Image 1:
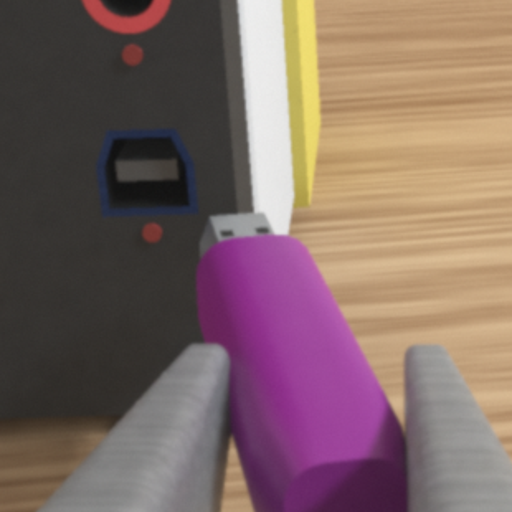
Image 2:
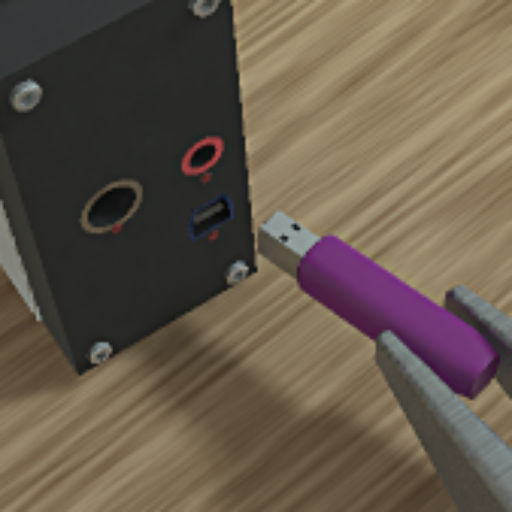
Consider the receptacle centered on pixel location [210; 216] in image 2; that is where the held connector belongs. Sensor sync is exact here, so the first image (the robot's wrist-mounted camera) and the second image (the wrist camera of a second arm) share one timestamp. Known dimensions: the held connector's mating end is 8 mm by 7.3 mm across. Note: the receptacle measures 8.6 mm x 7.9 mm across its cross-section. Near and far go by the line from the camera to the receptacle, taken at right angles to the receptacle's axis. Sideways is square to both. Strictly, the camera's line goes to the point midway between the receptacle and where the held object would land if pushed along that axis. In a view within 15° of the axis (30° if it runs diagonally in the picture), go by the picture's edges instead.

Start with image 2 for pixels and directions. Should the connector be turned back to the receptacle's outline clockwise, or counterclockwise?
counterclockwise

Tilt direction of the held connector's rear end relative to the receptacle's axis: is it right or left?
right

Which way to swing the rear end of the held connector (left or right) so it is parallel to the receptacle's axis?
left

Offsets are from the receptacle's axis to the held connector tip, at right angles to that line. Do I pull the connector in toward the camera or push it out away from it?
Pull it in toward the camera, 9.1 mm.
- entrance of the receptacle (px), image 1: (145,173)
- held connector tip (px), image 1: (238,246)
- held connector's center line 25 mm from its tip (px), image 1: (277,345)
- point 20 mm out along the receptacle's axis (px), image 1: (112,248)
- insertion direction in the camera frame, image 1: [0.00, -0.41, 0.91]
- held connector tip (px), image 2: (269,229)
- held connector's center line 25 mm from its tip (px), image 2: (365,295)
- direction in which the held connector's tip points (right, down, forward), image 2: [-0.72, -0.45, 0.52]
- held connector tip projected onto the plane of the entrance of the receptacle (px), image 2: (253,210)
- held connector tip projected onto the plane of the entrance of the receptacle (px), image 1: (243,225)
